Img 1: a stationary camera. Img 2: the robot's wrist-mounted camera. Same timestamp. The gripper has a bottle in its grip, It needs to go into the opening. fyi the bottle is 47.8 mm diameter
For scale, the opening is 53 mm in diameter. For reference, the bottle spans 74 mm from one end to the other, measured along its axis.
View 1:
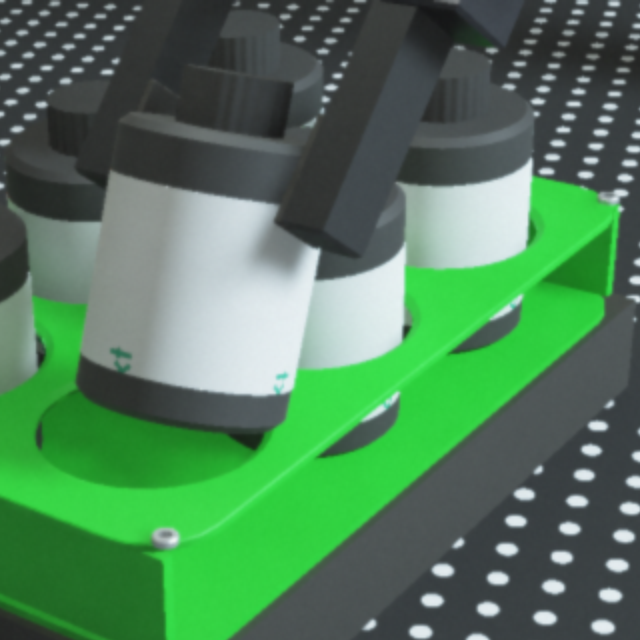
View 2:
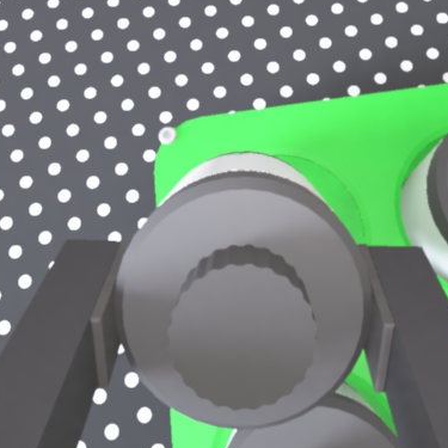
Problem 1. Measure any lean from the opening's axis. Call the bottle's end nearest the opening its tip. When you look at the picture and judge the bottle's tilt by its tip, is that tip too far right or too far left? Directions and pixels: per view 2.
The tip is too far left.
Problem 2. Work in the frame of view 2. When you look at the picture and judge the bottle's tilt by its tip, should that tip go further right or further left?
The tip should go further right.
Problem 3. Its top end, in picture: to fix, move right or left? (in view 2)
left
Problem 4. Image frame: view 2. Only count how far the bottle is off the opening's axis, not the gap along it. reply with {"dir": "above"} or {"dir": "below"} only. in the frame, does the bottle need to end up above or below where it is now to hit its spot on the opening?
{"dir": "below"}
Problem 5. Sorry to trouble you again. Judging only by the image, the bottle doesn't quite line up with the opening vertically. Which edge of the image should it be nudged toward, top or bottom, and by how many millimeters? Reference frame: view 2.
Bottom, 0.6 mm
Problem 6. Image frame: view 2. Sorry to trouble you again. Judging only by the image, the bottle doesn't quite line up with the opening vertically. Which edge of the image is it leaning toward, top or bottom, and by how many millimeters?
Top, 0.6 mm
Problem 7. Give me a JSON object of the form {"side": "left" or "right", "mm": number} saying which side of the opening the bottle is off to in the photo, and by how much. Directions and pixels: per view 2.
{"side": "left", "mm": 10.1}
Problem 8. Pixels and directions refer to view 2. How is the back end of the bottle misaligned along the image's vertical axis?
Tilted down
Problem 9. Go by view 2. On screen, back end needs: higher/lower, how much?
Higher, 21°
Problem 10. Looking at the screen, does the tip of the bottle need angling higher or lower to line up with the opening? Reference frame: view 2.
Lower
